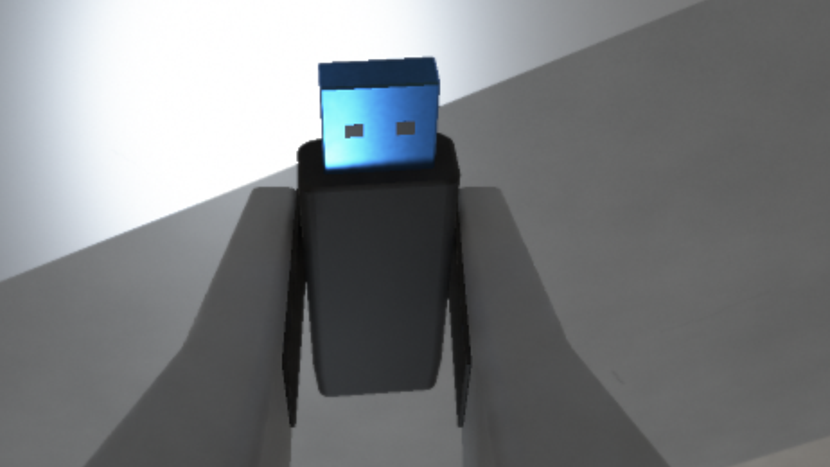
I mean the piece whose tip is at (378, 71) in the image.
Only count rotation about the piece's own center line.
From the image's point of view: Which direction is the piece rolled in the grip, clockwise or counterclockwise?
Counterclockwise

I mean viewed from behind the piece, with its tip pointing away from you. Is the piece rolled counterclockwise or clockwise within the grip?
Clockwise

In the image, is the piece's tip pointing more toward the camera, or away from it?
Toward

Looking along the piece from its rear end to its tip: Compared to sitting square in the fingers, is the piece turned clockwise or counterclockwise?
Clockwise
